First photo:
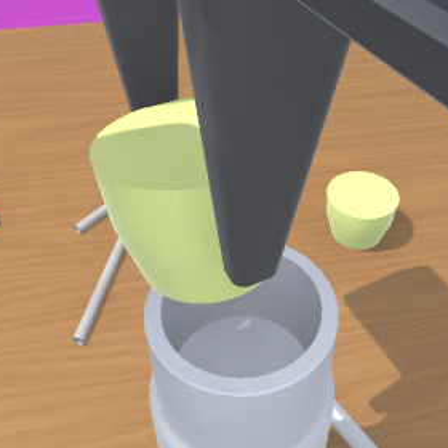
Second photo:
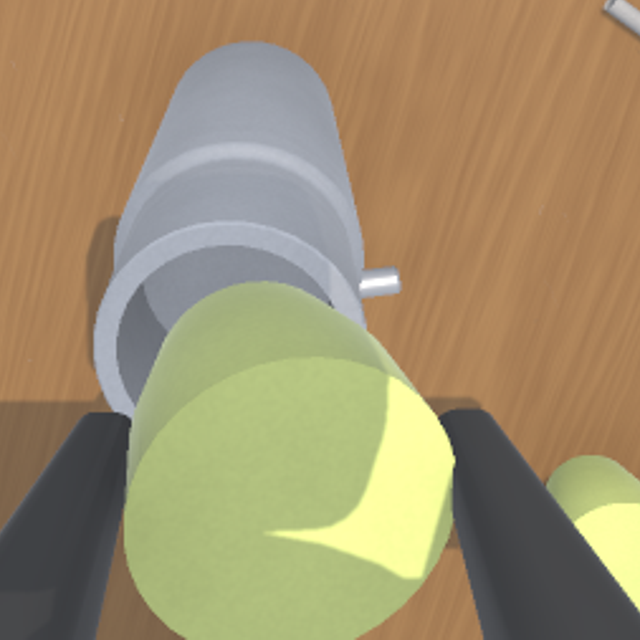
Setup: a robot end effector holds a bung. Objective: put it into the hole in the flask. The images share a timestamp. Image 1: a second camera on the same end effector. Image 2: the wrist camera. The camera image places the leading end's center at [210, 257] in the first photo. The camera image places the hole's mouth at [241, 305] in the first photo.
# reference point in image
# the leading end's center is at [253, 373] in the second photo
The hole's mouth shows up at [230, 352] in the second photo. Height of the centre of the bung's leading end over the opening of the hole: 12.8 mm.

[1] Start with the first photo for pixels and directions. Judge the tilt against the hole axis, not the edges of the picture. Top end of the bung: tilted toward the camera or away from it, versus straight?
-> Away
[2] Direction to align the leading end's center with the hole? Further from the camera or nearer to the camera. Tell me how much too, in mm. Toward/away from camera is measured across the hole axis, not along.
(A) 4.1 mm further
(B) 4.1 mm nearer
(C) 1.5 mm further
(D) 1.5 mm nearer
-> D
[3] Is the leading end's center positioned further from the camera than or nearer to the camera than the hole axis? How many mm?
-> 1.5 mm further
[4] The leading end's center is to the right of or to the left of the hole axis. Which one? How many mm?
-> 5.7 mm left
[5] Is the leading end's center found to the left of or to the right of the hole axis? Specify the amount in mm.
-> 5.7 mm left
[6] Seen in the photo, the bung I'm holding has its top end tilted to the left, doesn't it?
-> Yes
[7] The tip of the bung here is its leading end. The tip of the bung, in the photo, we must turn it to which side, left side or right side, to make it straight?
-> left
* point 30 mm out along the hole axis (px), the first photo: [240, 192]
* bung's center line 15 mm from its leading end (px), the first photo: [200, 188]
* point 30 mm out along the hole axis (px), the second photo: [217, 501]
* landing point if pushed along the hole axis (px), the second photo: [255, 322]
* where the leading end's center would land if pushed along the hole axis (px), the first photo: [212, 300]
